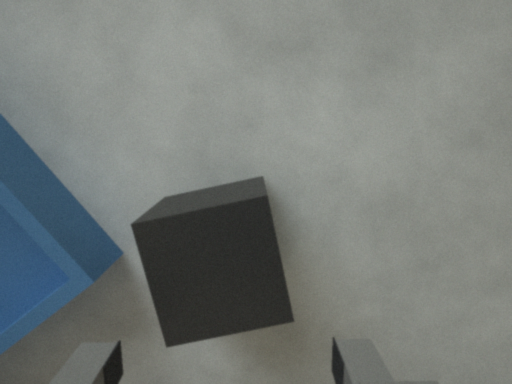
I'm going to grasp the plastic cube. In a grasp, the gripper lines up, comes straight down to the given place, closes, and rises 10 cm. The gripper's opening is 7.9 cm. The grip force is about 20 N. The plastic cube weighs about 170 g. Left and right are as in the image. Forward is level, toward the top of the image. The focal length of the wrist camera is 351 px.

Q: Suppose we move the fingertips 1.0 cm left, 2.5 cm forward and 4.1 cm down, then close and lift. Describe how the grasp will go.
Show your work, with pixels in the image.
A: Open fingertips: (128, 254) and (292, 253)
Their height above the table: 3.7 cm
Way in: clear.
The fingers overlap it by 2.0 cm from their tips.
Width at the pads: 6.1 cm
Once gripped, the pads press on it about 10° from head-on.
Weight: about 170 g
Center of mass: (220, 250), 0.2 cm horizontally from the middle of where it's gripped
The pads can hold that.
Answer: It's held firmly, and lifts cleanly.
